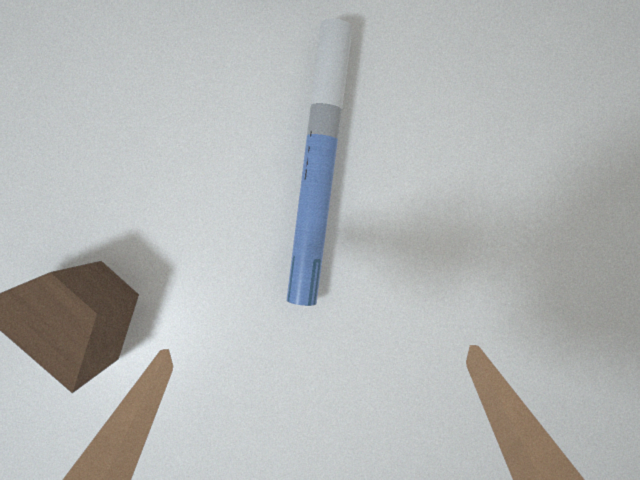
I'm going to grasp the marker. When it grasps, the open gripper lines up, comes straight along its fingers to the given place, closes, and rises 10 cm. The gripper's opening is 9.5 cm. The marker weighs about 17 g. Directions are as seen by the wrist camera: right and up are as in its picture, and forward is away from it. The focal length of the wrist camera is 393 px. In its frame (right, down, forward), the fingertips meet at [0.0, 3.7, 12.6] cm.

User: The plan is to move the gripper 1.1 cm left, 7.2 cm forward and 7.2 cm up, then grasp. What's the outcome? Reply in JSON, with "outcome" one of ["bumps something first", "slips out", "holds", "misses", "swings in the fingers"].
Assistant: {"outcome": "holds"}

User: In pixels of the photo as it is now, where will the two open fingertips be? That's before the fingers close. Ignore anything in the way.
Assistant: [204, 171] and [392, 169]

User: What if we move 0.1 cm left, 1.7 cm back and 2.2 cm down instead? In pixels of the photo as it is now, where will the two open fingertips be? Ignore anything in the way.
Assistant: [144, 455] and [487, 450]

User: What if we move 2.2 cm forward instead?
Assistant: [193, 339] and [445, 336]

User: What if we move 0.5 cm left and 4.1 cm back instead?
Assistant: [73, 415] and [514, 408]

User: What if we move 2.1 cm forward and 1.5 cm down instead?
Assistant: [192, 382] and [447, 378]

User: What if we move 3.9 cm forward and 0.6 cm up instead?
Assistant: [206, 315] and [432, 312]

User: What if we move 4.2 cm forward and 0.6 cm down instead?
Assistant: [208, 342] and [430, 340]
